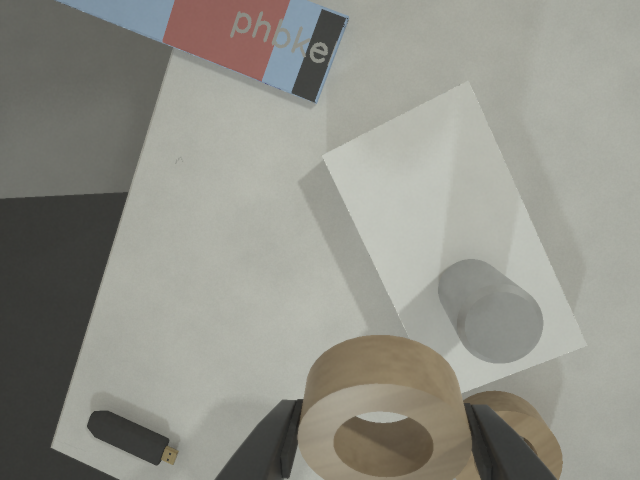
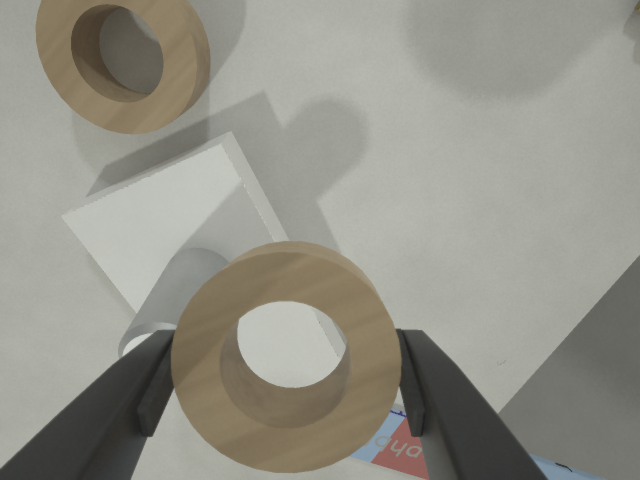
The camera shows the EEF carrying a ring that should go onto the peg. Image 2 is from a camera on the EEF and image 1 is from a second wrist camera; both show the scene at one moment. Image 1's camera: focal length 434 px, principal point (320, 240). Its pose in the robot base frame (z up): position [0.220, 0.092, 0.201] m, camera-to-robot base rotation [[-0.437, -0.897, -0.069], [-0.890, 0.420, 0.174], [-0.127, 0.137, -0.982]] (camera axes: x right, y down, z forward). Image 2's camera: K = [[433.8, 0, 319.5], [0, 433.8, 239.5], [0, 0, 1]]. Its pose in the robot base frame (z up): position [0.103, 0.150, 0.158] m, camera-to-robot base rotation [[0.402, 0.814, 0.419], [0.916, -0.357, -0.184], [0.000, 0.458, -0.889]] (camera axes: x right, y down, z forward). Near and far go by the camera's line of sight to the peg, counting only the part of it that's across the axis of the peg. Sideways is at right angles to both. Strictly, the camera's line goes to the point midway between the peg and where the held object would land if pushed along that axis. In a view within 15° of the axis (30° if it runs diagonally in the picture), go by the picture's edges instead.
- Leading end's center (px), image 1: (381, 393)
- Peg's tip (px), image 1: (501, 326)
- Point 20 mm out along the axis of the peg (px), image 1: (523, 352)
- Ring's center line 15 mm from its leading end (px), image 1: (382, 436)
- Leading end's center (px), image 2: (292, 335)
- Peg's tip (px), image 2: (162, 364)
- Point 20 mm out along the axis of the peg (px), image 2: (134, 425)
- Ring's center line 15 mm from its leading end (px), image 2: (287, 360)
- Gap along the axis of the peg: 9 mm
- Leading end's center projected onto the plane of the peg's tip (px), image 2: (294, 312)
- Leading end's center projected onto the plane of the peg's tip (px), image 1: (380, 379)

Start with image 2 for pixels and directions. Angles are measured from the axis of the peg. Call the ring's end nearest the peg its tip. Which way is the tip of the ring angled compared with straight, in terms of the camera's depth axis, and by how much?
Away from the camera, 19°

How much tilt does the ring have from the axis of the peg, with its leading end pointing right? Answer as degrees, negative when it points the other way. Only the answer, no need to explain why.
7

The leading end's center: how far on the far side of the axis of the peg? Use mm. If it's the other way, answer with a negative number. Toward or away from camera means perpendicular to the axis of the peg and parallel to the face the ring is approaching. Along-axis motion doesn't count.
-28

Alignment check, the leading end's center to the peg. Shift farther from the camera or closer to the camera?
Farther
